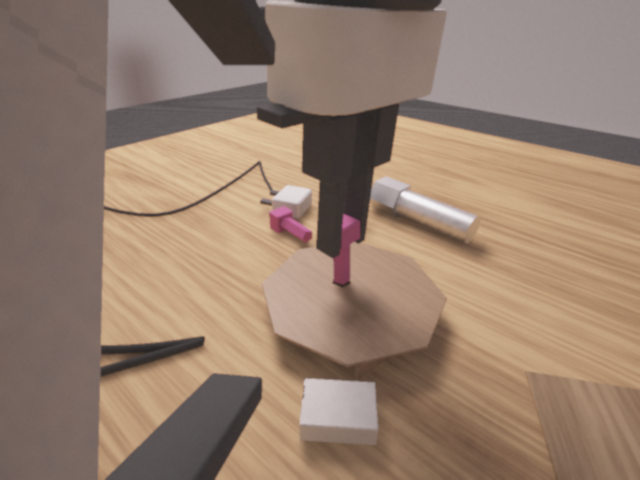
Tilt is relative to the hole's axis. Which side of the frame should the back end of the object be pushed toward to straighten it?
Right

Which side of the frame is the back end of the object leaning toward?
Left
